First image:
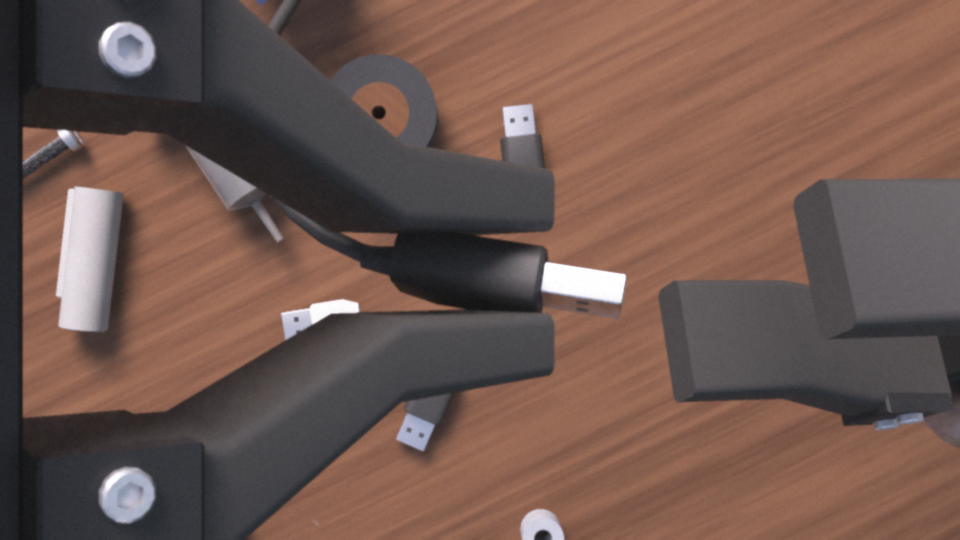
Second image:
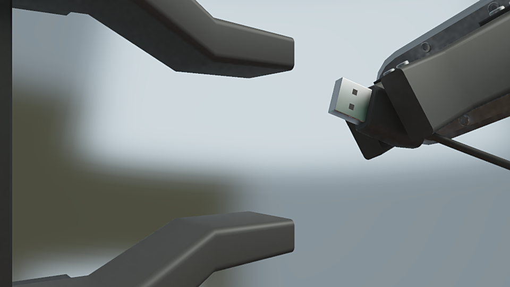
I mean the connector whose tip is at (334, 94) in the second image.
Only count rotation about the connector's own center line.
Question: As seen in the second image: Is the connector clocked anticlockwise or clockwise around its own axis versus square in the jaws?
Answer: clockwise
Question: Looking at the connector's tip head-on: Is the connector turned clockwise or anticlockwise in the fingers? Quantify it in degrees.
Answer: clockwise, 14 degrees
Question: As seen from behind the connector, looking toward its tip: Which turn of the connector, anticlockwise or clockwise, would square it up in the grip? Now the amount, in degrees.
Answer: clockwise, 14 degrees
